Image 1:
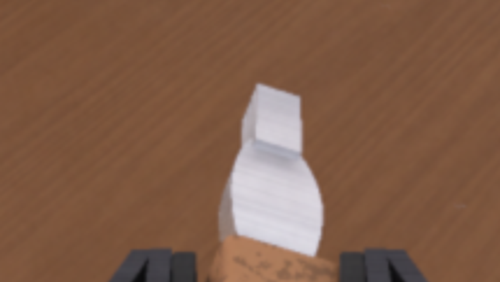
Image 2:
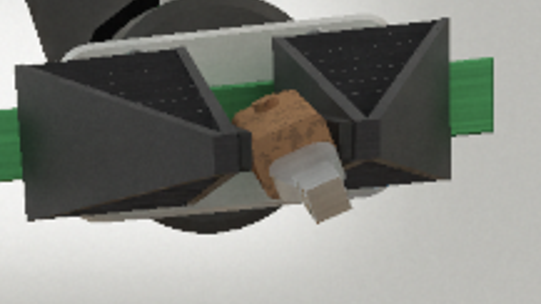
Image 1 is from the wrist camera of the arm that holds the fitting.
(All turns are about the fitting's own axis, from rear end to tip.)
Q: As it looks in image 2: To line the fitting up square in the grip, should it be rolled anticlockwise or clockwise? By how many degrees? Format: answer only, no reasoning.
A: Clockwise, 19°
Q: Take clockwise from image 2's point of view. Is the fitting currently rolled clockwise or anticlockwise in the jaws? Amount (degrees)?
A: Anticlockwise, 19°
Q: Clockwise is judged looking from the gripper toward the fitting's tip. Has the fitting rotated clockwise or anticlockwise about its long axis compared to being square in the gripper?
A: Clockwise
